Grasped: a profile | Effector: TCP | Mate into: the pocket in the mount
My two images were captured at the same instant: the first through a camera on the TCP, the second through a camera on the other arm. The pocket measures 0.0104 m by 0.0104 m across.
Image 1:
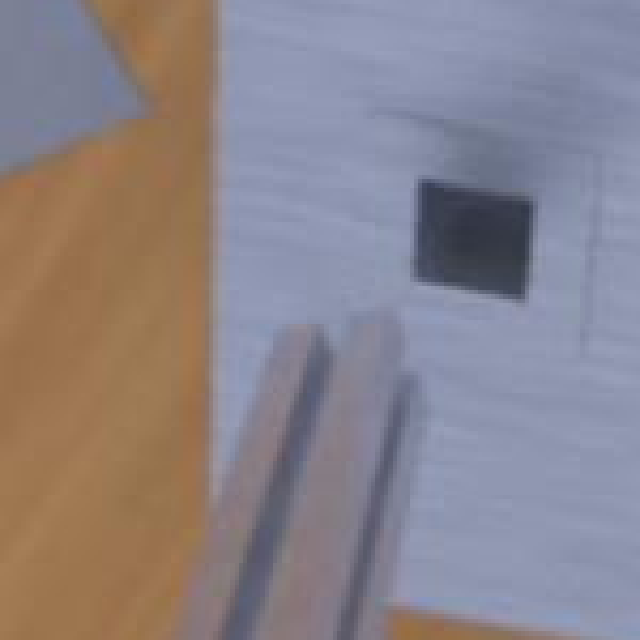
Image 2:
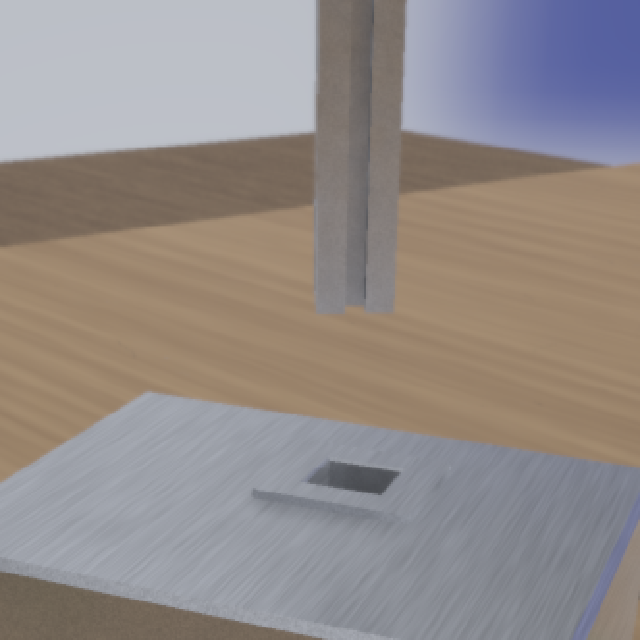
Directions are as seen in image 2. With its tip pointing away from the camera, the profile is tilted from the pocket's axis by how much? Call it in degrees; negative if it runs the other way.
8

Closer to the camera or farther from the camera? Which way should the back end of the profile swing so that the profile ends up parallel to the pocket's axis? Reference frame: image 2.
Farther

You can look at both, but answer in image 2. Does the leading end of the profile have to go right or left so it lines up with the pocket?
Right

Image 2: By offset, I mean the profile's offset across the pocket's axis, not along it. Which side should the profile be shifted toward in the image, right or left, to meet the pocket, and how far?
Right, 2 mm

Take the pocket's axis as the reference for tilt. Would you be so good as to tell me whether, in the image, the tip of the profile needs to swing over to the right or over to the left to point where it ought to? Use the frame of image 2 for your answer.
It needs to swing 2° over to the left.

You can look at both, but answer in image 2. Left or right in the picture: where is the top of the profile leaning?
Left

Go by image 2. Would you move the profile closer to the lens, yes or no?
Yes

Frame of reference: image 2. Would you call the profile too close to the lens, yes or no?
No

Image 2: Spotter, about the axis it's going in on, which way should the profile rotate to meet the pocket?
Clockwise
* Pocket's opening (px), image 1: (473, 243)
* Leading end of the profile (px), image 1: (354, 369)
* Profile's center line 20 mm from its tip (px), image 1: (322, 485)
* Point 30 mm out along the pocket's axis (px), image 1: (389, 384)
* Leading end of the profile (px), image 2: (353, 299)
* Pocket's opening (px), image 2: (353, 475)
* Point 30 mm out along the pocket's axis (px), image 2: (368, 253)
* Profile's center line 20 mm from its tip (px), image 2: (356, 148)
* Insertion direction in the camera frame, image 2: [-0.02, 0.91, 0.41]
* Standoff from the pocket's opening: 23 mm
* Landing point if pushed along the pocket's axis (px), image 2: (342, 461)
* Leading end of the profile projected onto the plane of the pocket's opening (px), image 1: (421, 264)
